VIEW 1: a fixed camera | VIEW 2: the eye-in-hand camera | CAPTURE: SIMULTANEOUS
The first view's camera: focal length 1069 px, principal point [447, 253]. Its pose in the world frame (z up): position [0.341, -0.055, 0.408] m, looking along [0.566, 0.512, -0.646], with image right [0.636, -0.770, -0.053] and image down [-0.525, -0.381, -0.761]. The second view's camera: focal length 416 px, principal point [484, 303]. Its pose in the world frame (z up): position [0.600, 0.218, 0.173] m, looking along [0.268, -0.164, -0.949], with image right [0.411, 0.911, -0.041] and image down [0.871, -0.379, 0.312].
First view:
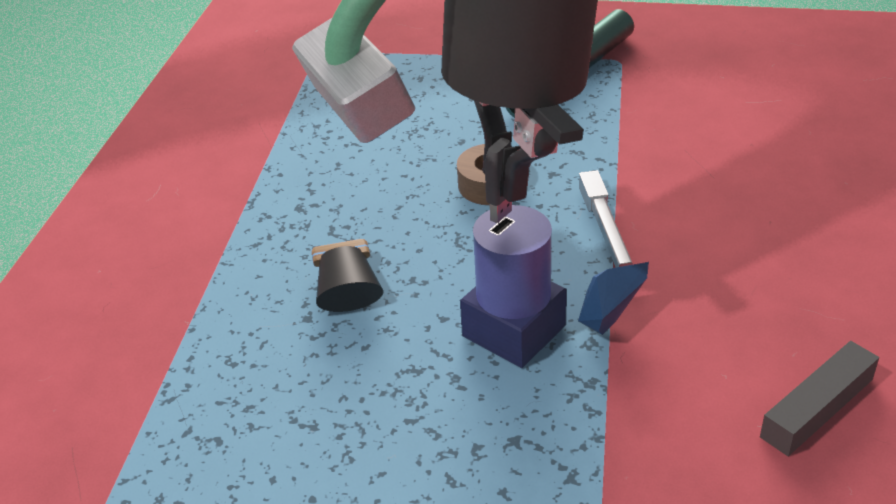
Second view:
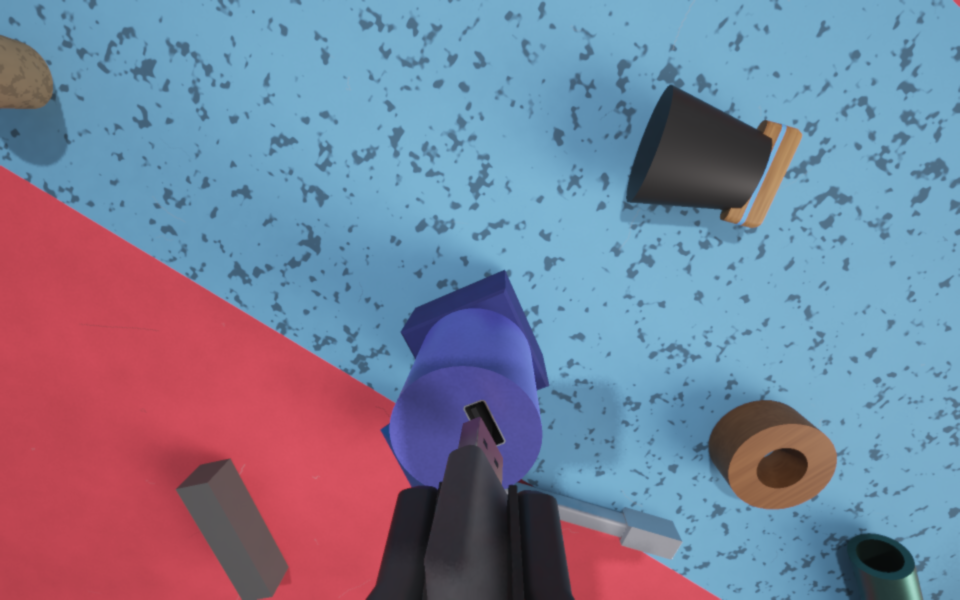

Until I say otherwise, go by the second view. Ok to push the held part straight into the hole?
Yes. It's lined up and straight, so push it straight in.
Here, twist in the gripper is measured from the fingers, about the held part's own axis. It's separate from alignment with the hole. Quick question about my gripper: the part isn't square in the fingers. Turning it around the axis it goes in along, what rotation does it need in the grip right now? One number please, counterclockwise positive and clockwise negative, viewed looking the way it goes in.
-28.3°
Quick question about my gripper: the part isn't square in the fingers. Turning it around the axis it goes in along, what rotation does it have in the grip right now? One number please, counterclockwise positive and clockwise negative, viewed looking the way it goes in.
28.3°
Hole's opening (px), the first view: [502, 226]
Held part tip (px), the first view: [501, 215]
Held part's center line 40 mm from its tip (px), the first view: [499, 147]
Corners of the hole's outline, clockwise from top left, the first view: [489, 230], [505, 217], [514, 221], [498, 234]
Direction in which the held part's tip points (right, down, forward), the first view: [0.06, 0.74, 0.67]
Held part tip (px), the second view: [483, 440]
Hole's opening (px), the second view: [484, 425]
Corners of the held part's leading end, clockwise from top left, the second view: [462, 422], [480, 415], [503, 458], [485, 464]
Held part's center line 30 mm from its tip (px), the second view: [469, 557]
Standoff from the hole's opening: 6 mm
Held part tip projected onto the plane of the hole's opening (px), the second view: [484, 424]
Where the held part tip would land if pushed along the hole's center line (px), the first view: [501, 226]
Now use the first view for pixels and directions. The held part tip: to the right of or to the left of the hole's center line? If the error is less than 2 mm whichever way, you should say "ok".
ok
